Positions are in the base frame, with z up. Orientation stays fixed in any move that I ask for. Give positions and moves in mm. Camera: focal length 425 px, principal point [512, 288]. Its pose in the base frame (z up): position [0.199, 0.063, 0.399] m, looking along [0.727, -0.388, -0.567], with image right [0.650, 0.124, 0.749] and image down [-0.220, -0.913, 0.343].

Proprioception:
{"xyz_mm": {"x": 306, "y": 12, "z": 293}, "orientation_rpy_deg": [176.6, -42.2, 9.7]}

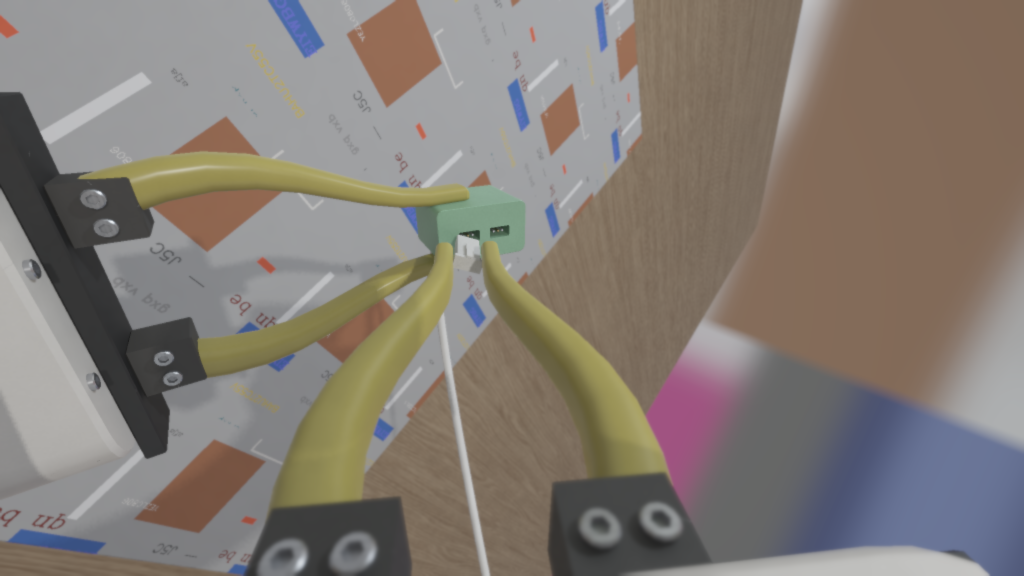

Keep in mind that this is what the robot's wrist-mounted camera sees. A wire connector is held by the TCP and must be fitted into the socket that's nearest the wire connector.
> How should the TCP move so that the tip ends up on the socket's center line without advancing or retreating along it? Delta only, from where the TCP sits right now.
{"x": 3, "y": 1, "z": 1}
